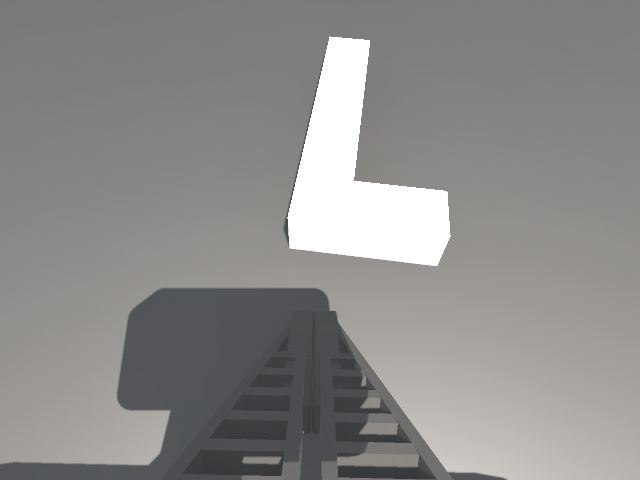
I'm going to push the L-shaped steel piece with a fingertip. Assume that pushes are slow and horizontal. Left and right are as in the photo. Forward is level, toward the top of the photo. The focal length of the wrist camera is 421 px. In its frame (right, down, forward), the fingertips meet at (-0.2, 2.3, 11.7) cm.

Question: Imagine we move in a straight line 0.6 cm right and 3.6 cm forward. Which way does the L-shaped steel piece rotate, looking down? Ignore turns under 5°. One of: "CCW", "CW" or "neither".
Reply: neither
